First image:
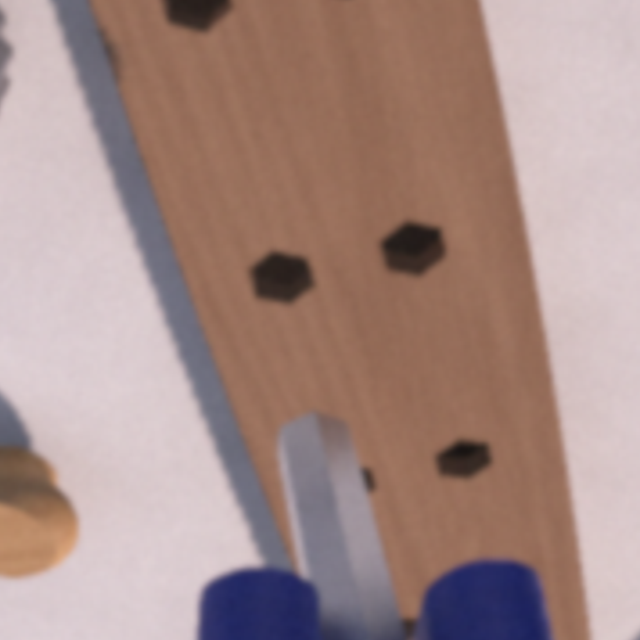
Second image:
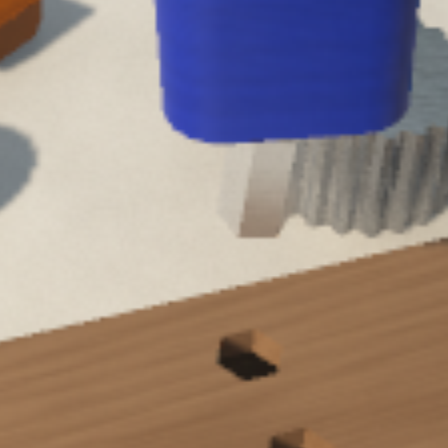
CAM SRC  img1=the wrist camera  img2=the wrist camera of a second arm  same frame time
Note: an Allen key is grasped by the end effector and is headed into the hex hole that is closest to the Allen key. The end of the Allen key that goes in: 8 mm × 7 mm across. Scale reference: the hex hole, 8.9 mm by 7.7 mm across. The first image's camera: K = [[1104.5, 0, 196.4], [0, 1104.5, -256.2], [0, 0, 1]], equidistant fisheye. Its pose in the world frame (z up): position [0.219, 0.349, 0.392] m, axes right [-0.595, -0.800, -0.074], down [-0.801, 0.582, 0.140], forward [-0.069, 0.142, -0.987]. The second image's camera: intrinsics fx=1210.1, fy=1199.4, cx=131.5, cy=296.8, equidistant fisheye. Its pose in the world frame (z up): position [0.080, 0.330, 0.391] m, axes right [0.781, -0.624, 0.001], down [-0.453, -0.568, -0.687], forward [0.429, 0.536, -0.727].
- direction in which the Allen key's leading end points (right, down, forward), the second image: [-0.04, 0.59, 0.81]
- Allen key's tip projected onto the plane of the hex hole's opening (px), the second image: (237, 376)
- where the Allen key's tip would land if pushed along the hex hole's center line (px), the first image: (309, 290)
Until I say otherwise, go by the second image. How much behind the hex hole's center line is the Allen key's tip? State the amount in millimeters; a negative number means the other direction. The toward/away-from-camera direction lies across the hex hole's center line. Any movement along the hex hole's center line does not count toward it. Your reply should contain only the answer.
-3.8
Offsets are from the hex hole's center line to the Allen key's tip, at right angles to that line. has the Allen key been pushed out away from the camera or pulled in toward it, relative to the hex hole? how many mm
pulled in toward the camera, 3.8 mm
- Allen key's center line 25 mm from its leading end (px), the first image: (352, 610)
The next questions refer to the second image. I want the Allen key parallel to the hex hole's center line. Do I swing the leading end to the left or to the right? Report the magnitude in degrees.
right, 3°
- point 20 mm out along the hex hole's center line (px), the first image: (279, 381)
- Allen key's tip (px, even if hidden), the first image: (312, 435)
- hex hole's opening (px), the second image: (249, 354)
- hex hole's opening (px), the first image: (281, 278)
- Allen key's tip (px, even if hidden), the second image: (253, 215)
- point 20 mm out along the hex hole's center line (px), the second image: (262, 239)
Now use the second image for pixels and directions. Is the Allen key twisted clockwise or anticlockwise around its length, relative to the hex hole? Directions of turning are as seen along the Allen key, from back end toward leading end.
clockwise
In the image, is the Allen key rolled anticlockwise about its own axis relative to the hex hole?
no
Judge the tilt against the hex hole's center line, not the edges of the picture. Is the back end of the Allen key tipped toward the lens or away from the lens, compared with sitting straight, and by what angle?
Toward the lens, 7°
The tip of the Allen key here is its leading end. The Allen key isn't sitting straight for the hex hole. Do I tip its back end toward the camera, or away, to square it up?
Away
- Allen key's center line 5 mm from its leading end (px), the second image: (259, 184)
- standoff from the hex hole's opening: 26.9 mm
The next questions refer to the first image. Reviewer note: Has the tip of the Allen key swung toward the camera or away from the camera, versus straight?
The tip has swung 2° away from the camera.
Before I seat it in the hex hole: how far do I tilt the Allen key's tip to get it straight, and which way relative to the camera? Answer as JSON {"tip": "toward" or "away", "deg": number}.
{"tip": "toward", "deg": 2}
